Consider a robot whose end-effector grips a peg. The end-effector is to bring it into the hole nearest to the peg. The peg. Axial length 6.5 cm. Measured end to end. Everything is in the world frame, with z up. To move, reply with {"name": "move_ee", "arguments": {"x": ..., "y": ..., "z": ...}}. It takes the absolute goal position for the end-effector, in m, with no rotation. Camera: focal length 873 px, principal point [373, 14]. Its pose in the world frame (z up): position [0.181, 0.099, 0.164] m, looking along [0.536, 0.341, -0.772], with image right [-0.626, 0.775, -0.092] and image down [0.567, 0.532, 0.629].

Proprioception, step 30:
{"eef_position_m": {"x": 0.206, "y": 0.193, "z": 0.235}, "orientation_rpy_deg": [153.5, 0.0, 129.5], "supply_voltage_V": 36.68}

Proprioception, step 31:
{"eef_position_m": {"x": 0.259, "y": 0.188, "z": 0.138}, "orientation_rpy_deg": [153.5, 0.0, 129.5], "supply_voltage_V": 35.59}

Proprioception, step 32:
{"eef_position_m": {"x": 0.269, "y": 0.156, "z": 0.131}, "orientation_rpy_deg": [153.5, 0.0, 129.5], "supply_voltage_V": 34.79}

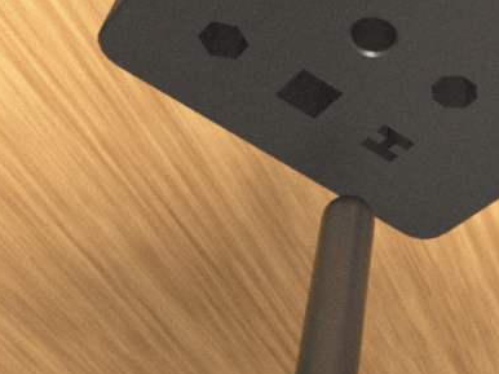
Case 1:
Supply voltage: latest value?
34.79 V
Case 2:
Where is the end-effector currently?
{"x": 0.269, "y": 0.156, "z": 0.131}
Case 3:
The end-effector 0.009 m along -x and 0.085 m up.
{"name": "move_ee", "arguments": {"x": 0.260, "y": 0.156, "z": 0.216}}
